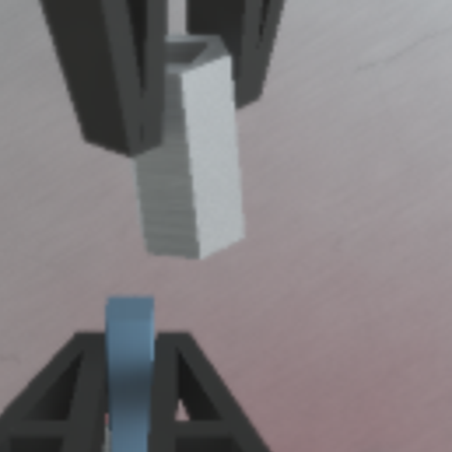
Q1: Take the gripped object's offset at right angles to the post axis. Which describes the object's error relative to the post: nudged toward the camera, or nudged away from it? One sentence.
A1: It's nudged toward the camera.
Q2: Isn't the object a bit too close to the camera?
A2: Yes
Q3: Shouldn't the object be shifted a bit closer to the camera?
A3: No
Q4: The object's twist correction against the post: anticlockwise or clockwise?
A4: The twist correction is anticlockwise.
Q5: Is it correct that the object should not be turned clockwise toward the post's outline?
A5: Yes
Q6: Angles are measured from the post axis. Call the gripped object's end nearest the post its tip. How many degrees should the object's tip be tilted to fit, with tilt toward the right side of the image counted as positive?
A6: -6°
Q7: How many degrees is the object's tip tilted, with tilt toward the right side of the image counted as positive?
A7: 6°
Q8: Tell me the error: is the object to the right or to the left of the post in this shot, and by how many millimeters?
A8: To the right, 8 millimeters
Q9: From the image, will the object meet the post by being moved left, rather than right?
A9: Yes
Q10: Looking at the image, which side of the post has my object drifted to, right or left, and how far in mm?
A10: Right, 8 mm
